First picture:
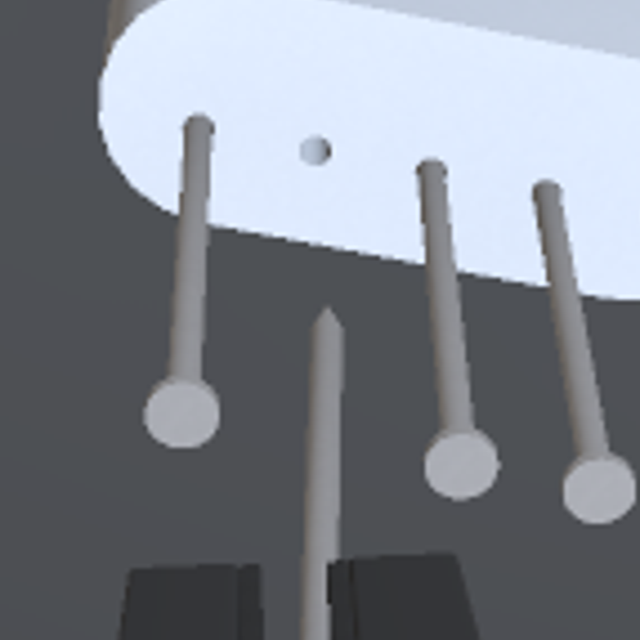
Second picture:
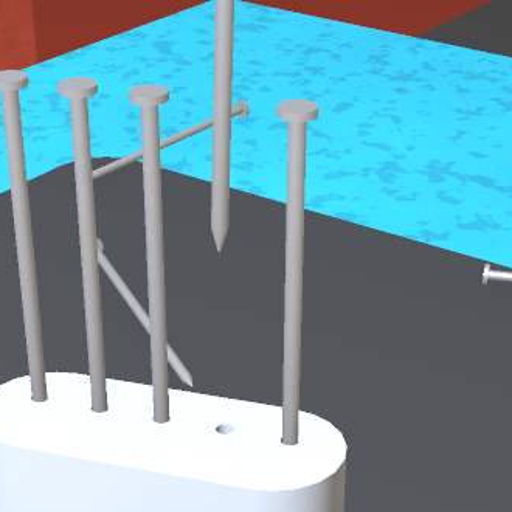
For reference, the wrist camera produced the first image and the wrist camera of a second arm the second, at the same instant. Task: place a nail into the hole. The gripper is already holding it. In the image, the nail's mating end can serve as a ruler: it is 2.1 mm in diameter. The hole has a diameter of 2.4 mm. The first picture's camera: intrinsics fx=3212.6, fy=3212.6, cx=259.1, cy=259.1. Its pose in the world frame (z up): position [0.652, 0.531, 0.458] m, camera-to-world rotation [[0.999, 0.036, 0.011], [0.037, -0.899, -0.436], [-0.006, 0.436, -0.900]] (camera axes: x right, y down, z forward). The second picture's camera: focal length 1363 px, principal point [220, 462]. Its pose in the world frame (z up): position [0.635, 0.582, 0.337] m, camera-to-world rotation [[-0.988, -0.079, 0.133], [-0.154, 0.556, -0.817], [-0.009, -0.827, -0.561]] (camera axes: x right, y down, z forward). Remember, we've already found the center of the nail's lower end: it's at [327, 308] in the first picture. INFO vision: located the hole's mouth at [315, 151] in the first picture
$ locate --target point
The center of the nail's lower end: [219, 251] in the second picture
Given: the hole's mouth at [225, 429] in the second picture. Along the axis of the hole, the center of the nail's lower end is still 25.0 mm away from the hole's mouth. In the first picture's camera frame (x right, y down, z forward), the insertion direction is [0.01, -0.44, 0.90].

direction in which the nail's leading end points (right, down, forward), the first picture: [0.03, -0.48, 0.88]
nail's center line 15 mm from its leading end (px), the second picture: [222, 128]
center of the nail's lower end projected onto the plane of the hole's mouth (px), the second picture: [221, 427]

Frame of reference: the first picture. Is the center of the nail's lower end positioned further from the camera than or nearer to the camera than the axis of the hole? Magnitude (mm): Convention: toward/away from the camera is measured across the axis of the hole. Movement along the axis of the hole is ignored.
0.4 mm further
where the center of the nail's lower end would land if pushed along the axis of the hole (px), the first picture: [322, 155]
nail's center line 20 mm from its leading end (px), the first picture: [323, 468]

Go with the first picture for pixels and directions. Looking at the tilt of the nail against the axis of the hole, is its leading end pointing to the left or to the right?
right

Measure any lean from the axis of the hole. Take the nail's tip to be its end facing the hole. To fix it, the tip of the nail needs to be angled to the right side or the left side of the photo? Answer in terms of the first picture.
It needs to be angled to the left side.

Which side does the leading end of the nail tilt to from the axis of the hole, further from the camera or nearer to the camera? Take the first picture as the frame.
nearer

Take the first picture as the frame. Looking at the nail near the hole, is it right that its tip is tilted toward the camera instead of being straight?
Yes
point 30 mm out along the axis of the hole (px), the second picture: [223, 214]
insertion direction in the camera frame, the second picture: [0.01, 0.83, 0.56]

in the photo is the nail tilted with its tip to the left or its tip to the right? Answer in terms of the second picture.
left

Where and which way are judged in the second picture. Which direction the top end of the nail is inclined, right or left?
It is inclined to the right.
